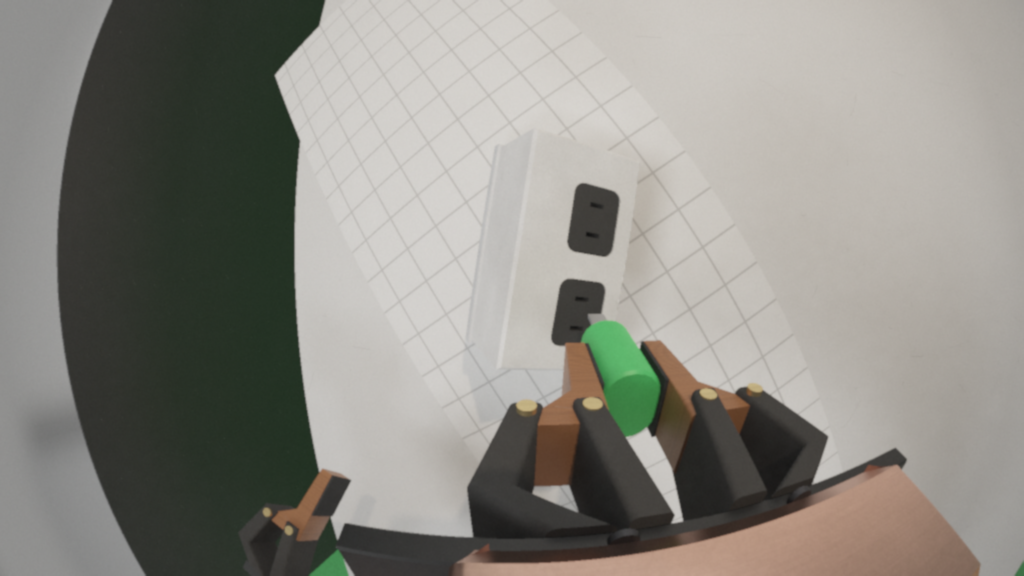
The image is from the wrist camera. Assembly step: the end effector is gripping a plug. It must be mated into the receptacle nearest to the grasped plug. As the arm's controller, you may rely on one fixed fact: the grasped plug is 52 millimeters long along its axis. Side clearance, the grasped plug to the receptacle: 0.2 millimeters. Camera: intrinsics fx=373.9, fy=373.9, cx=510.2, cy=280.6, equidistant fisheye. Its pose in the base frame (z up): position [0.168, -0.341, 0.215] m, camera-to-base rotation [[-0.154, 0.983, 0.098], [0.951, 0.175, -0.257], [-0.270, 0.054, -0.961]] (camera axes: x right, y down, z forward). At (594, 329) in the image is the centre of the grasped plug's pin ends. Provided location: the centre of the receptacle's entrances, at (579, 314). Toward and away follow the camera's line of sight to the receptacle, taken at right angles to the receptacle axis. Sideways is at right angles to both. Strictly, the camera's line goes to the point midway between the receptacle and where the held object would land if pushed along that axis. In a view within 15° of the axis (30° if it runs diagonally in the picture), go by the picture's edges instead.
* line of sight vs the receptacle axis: 33 deg
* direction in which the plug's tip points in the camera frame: [0.00, -0.31, 0.95]

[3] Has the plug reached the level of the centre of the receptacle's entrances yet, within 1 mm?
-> no
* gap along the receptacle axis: 12 mm
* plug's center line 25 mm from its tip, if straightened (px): (631, 348)
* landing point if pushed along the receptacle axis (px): (579, 322)

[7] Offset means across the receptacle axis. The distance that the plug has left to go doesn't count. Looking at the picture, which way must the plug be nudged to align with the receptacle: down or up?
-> Up

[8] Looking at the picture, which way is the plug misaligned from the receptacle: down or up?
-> Down

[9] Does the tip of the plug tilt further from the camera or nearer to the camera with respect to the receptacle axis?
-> further

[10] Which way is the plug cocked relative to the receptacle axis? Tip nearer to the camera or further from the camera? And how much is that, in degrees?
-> 13 deg further

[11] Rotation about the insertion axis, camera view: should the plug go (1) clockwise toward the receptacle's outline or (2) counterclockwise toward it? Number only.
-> 1

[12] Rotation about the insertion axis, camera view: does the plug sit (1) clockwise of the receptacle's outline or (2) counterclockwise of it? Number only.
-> 2

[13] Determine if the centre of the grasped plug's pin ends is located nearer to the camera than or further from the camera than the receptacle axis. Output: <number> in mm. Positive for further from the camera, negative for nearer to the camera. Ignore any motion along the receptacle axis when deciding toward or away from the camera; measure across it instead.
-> 2

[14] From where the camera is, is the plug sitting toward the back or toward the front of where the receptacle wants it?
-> back

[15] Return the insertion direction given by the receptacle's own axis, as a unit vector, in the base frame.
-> [0.00, -0.58, -0.81]

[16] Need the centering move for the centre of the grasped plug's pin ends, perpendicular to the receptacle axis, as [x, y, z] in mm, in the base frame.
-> [-3.8, -0.8, 0.6]

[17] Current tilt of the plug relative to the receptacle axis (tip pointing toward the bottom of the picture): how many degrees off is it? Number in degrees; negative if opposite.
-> -17

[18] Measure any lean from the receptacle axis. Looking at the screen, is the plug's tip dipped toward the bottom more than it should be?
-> No

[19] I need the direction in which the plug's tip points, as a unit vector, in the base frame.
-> [-0.21, -0.30, -0.93]
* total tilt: 22 deg
